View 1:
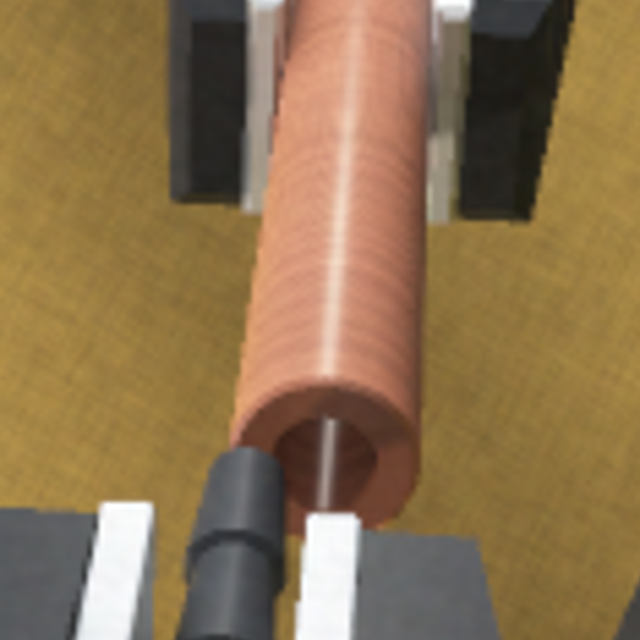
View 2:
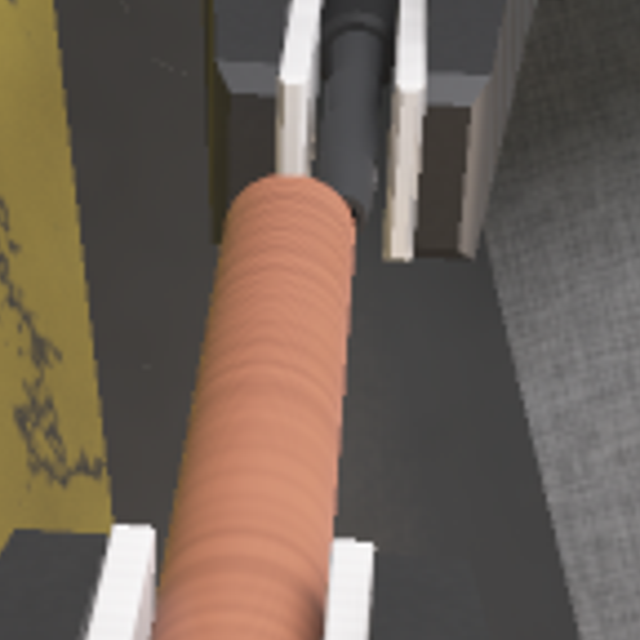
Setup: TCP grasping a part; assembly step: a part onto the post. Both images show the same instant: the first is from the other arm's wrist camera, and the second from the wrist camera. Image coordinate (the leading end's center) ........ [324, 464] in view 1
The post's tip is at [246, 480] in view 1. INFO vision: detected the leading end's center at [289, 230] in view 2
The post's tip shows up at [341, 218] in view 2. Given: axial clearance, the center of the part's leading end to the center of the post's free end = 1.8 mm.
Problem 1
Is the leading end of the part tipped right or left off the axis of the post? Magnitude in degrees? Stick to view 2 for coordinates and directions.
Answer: 0°

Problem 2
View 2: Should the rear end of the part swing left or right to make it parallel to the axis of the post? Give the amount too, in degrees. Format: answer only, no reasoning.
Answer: 0°

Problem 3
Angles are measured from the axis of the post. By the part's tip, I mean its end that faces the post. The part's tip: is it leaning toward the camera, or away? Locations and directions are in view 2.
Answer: toward

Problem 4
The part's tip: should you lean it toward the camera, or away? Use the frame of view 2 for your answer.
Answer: away
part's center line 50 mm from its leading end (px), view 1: [361, 23]
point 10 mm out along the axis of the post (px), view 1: [262, 357]
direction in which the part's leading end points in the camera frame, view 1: [-0.08, 0.51, -0.86]
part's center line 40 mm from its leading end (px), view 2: [239, 628]
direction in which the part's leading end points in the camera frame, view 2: [0.08, -0.56, 0.83]
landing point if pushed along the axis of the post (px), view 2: [291, 218]
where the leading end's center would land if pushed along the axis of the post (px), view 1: [322, 488]

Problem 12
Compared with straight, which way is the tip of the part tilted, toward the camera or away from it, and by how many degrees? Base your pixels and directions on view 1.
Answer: Toward the camera, 2°

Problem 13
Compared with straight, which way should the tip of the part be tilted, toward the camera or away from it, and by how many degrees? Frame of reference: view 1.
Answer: Away from the camera, 2°

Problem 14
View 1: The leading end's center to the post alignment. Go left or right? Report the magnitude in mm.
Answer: left, 3.2 mm

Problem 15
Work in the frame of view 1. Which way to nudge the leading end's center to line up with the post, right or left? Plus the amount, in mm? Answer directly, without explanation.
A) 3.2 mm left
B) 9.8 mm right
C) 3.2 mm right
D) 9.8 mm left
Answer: A
